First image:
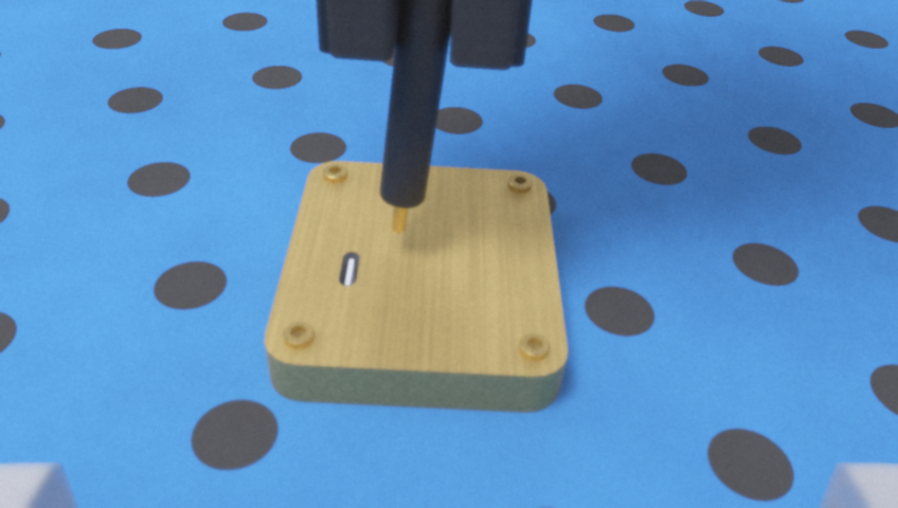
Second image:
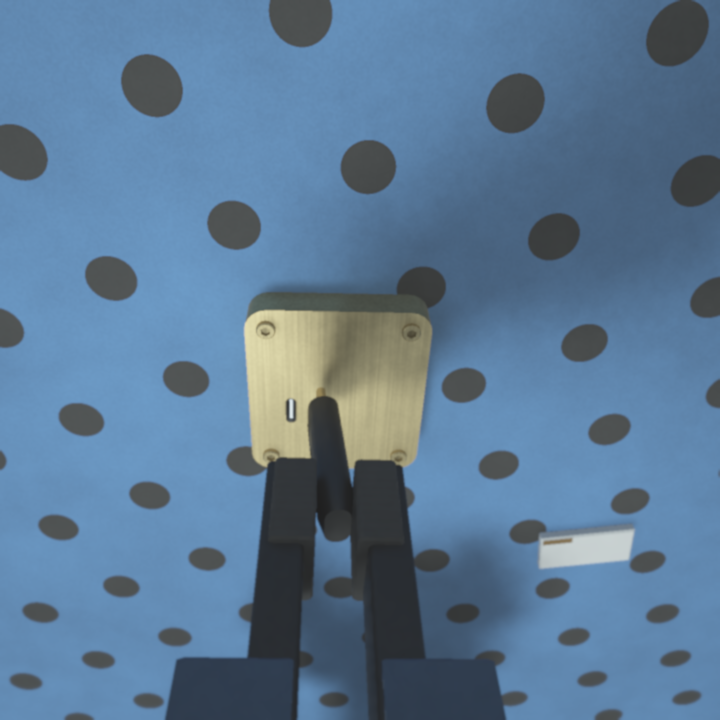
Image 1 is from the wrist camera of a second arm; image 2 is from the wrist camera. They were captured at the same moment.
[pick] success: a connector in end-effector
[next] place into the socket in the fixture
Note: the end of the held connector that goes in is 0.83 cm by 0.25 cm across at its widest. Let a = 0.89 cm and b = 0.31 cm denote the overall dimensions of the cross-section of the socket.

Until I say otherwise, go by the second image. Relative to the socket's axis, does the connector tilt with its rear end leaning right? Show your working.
Leading end at (320, 399)
30 mm back along its center line: (330, 476)
If it were straight, that would be at (318, 481)
The difference has a component of 11.7 px right
At about 4.32 px/mm, that's 11.7 / 4.32 = 2.7 mm
Its rear end leans asin(2.7 / 30) = 5° that way, so its leading end points left
=> yes
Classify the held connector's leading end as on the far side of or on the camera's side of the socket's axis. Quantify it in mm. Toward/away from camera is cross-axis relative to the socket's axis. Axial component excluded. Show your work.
The second image: leading end at (320, 399), socket at (291, 410)
The first image: leading end at (399, 220), socket at (349, 268)
Let g be the gap along the axis, d the offset away from the second image's camera, and s the offset to the right in the second image
s ≈ 7.8 mm
In the second image it looks -3.5 mm out along the axis: 0.65 g + 0.76 d - 0.02 s = -3.5
In the first image it looks 8.2 mm out along the axis: 0.74 g - 0.66 d - 0.12 s = 8.2
Solving: g = 4.8 mm, d = -8.5 mm
=> camera's side, 8.5 mm
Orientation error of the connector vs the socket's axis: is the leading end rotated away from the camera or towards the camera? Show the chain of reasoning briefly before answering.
If it were straight, the connector would be seen about 39° from end-on
It's seen about 37° from end-on
Its rear end leans 39 - 37 = 2° towards the camera, so its leading end points away from the camera
=> away
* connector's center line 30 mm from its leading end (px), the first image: (419, 65)
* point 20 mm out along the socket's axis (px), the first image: (345, 174)
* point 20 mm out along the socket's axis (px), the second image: (287, 461)
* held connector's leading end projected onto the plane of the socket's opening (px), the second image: (320, 388)
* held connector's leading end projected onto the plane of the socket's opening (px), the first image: (398, 240)
